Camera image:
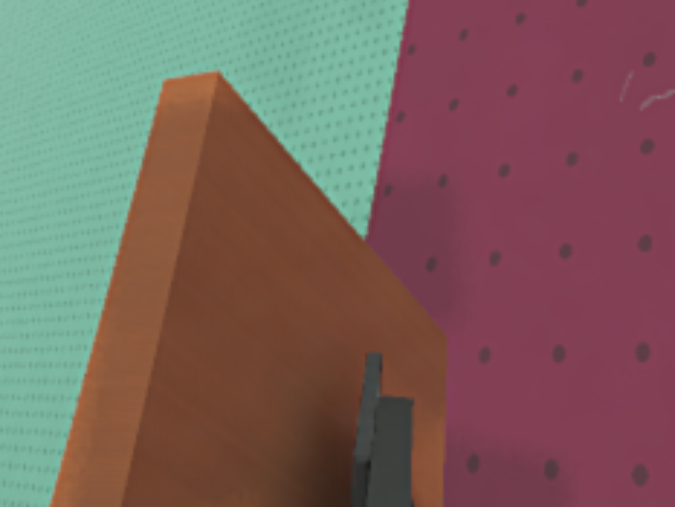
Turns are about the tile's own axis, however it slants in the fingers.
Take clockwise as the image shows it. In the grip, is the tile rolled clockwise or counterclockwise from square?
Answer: Counterclockwise
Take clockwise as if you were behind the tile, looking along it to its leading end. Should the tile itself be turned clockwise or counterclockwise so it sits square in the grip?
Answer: Clockwise
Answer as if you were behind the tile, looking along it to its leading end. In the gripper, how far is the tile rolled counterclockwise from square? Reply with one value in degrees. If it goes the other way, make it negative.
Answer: 22.9
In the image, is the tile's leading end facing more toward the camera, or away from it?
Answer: Away
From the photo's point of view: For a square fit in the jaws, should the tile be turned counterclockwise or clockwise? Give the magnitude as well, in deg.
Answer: 22.9 deg clockwise
